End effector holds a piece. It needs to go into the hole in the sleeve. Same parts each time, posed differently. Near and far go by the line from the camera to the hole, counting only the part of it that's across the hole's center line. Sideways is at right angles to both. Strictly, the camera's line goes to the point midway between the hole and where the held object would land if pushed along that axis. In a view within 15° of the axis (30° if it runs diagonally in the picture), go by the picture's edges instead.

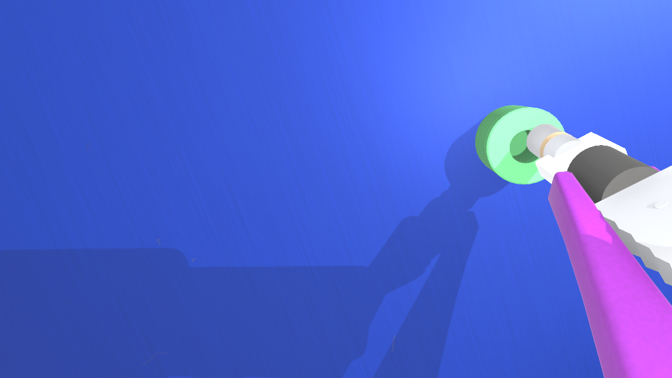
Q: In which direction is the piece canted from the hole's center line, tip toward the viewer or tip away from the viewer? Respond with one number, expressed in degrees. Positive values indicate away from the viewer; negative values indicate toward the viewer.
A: -9
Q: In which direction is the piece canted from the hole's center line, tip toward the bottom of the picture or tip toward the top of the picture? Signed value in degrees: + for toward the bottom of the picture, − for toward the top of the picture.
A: -7
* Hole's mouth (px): [526, 146]

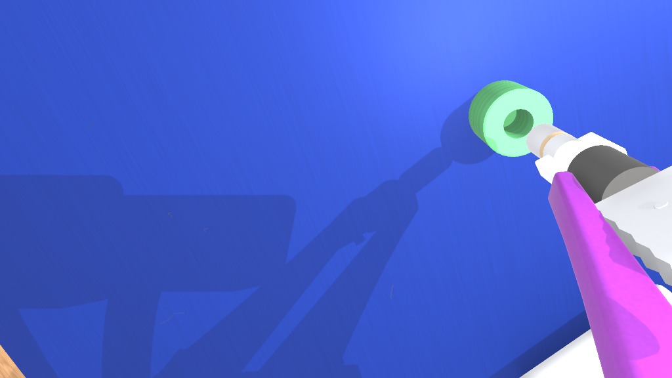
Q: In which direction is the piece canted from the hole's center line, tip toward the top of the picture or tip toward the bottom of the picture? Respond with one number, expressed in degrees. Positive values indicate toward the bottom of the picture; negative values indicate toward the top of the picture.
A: 0
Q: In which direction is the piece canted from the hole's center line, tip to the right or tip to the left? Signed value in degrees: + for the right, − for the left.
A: 0
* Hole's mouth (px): [518, 123]

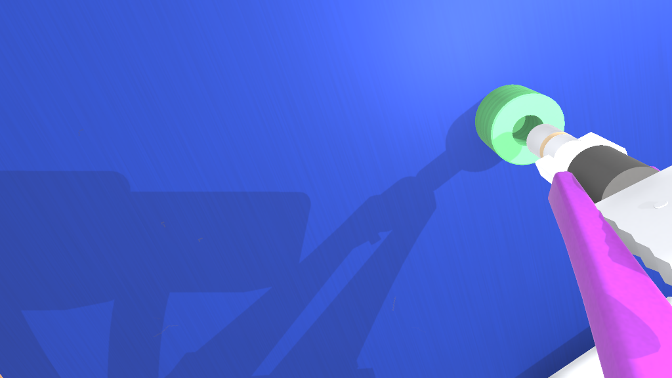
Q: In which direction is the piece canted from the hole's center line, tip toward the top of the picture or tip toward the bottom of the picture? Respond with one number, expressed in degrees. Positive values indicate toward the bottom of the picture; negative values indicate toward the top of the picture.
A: 0
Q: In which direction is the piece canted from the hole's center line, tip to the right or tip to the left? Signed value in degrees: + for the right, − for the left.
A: 0
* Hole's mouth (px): [528, 130]
